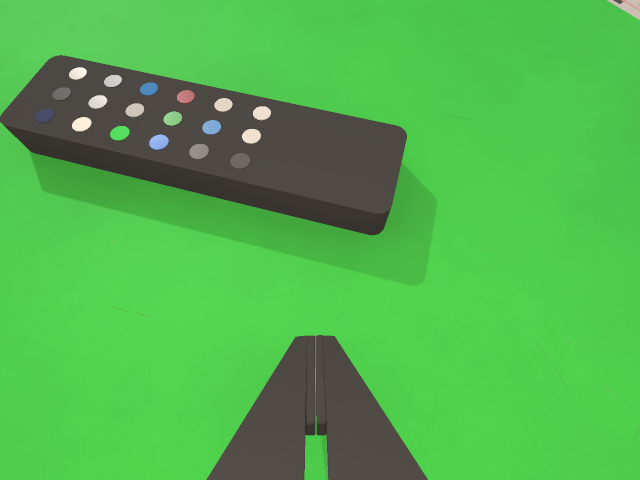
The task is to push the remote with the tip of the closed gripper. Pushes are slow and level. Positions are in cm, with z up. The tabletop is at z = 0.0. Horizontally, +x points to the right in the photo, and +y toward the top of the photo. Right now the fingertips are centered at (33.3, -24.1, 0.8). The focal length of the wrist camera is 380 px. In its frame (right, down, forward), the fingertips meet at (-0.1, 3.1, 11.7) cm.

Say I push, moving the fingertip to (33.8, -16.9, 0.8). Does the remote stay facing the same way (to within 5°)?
No
